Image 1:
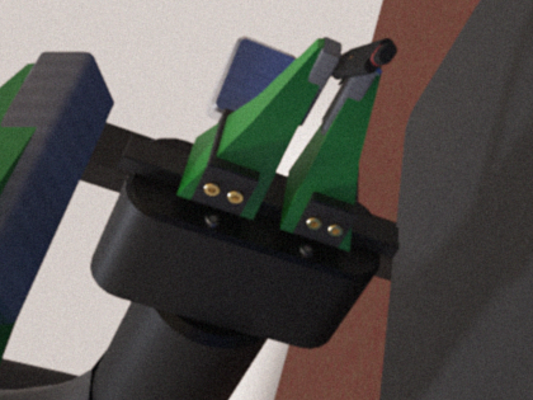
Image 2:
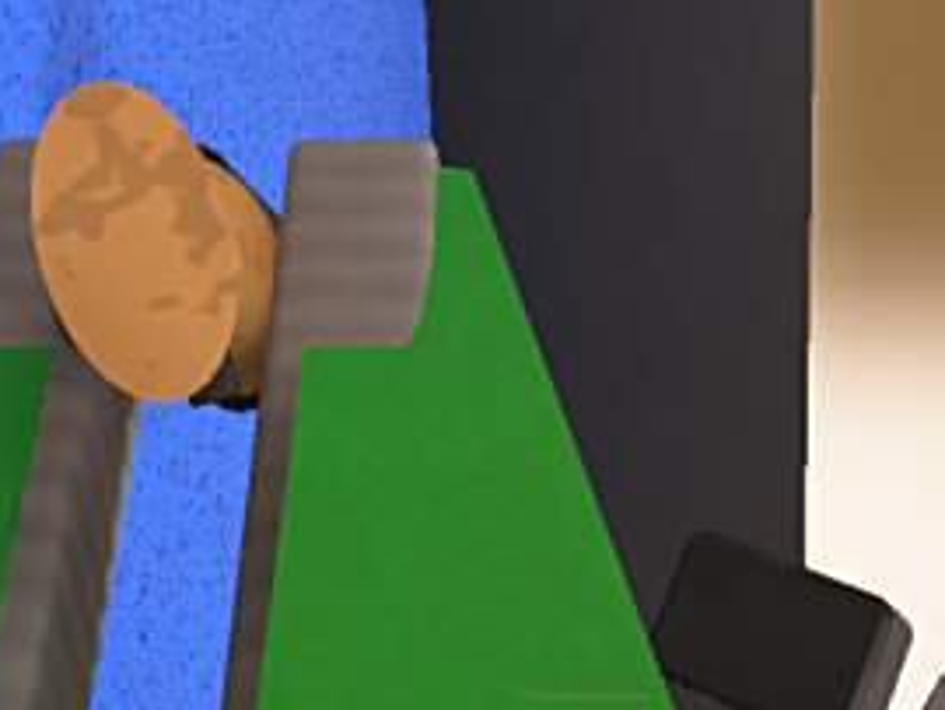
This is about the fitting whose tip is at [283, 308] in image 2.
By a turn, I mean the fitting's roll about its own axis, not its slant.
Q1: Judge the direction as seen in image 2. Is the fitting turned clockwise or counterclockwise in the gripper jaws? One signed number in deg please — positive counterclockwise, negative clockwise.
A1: 17
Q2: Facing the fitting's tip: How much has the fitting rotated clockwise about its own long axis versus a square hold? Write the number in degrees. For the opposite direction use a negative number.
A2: 17
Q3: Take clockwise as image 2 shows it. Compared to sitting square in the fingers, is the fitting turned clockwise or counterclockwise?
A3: counterclockwise
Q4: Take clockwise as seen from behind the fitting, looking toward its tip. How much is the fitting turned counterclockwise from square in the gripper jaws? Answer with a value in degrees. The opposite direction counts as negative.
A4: 17
